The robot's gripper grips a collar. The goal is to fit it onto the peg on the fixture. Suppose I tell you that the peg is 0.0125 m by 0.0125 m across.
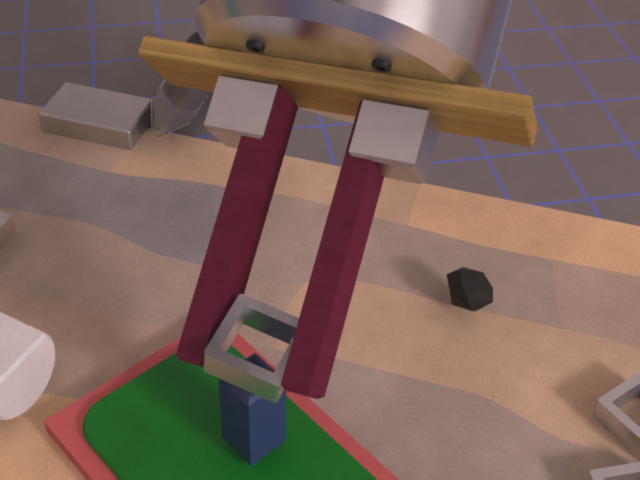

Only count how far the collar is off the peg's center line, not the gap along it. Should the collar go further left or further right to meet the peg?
left
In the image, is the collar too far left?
No
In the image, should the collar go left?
Yes
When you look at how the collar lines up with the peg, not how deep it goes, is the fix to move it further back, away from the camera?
No
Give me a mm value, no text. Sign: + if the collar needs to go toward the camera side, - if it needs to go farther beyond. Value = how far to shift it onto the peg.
1.5
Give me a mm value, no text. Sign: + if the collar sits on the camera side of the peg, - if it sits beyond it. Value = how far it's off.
-1.5
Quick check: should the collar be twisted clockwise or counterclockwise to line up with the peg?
clockwise
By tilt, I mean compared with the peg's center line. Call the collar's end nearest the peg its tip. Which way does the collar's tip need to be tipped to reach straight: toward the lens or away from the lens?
Toward the lens, by 8°.
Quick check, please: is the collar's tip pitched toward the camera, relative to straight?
No
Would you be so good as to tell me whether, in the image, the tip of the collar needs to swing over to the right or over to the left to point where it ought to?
It needs to swing 6° over to the right.
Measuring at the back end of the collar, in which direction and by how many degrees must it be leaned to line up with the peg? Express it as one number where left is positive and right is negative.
+6°
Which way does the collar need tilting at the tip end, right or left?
Right
